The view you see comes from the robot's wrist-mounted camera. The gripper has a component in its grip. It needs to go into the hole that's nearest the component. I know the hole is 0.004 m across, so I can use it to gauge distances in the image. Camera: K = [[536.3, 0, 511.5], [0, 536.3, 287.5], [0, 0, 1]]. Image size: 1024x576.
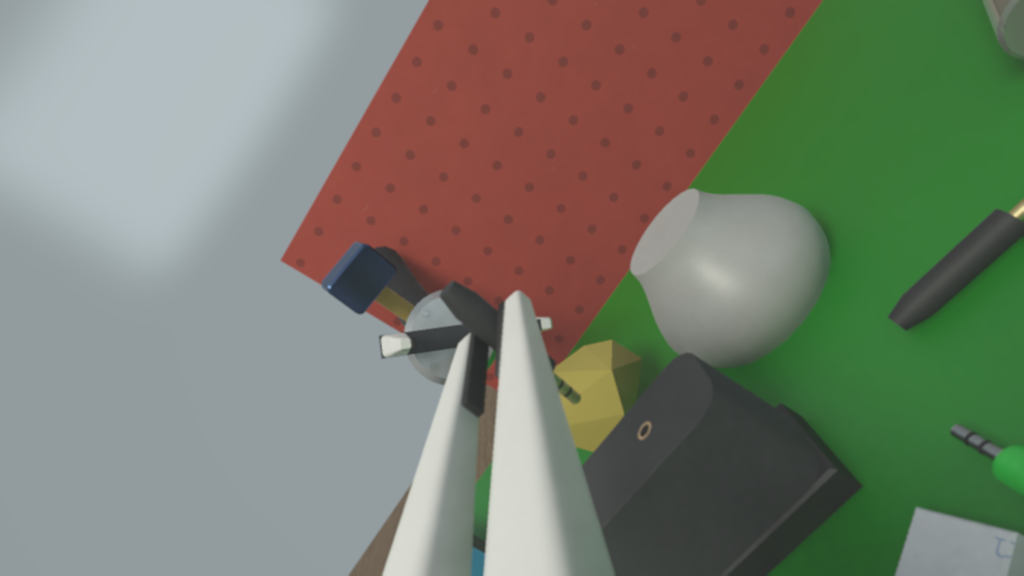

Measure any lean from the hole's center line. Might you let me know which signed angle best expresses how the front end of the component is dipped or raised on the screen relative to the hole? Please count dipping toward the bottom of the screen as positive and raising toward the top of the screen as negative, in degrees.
+8°
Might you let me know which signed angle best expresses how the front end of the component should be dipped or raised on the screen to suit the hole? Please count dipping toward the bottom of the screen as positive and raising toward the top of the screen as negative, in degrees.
-8°
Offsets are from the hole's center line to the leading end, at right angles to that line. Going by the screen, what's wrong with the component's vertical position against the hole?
It's low
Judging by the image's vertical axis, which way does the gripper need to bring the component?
Up
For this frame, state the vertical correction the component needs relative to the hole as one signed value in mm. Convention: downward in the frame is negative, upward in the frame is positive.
+2.6 mm
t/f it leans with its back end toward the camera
true
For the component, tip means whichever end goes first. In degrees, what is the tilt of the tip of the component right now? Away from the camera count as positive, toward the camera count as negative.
+10°
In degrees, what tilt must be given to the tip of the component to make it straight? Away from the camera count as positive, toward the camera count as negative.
-10°
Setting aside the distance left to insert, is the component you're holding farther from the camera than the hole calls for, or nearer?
Farther
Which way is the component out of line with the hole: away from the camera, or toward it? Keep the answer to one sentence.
It is out of line away from the camera.
